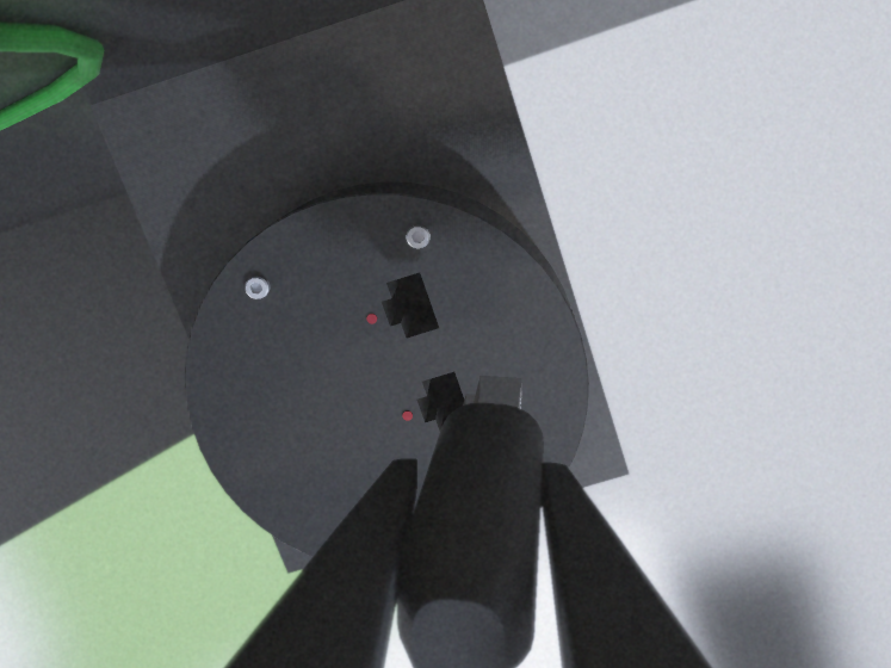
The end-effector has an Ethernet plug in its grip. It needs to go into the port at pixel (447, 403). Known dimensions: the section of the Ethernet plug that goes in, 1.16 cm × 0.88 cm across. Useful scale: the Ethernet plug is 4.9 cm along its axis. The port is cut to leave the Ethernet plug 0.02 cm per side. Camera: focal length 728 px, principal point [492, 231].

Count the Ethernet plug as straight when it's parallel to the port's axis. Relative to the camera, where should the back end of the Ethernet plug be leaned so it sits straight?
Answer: Toward the camera
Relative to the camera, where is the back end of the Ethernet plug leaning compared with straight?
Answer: Away from the camera
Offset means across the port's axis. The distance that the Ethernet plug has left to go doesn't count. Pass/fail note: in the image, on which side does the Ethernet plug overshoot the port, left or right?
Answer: Right
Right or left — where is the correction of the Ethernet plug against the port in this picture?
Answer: Left
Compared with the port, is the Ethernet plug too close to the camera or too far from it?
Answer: Too close
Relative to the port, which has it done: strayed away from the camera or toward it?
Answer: toward
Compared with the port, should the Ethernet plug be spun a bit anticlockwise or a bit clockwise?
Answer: anticlockwise
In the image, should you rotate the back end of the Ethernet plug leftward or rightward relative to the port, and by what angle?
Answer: Rightward, 5°
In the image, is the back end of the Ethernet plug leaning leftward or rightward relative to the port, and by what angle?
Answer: Leftward, 5°
